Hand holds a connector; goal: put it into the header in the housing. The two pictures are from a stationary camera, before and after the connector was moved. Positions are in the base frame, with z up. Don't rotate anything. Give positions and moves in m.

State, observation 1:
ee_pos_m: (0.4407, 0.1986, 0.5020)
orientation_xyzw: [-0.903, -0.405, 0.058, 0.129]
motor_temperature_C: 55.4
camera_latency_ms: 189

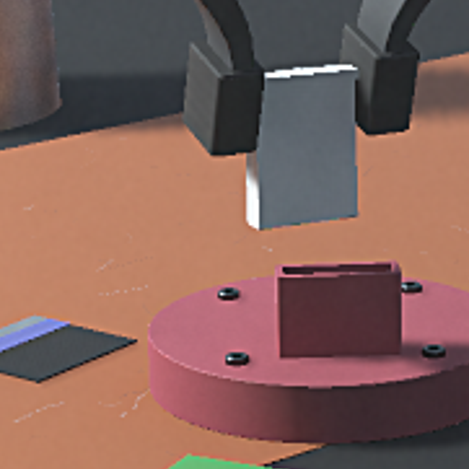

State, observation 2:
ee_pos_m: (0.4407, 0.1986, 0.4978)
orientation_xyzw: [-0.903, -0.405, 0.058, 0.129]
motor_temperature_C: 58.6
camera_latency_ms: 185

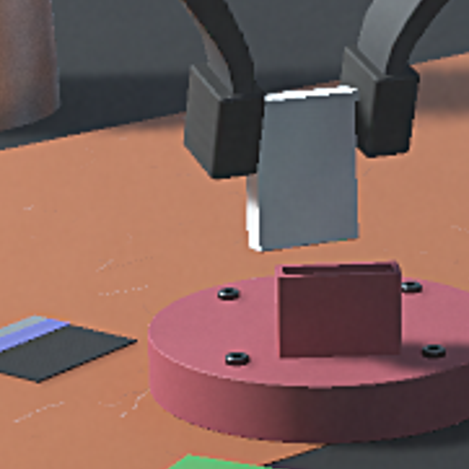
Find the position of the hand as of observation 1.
(0.4407, 0.1986, 0.5020)
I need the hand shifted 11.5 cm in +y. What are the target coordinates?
(0.4407, 0.3136, 0.4978)
